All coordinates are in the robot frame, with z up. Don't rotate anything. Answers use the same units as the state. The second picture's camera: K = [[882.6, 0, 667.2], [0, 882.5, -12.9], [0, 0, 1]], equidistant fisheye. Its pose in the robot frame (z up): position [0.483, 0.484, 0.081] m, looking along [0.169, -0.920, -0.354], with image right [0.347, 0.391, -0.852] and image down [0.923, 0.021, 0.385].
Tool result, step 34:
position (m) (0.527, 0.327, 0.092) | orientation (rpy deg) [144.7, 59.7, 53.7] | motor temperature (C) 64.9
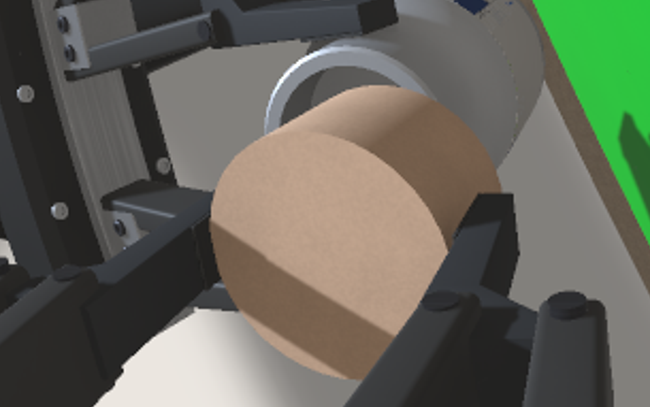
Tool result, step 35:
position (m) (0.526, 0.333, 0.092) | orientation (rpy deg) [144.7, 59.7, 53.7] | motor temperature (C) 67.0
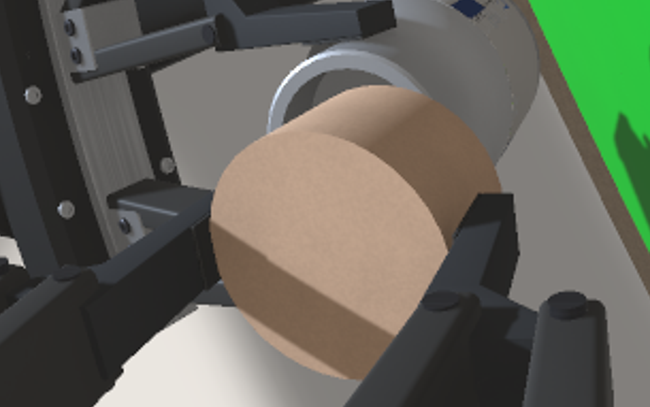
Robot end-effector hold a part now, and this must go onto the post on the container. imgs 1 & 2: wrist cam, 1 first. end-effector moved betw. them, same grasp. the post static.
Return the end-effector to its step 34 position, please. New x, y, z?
(0.527, 0.327, 0.092)

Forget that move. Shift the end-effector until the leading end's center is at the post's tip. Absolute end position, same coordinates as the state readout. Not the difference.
(0.516, 0.323, 0.095)

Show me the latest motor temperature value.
67.0 C
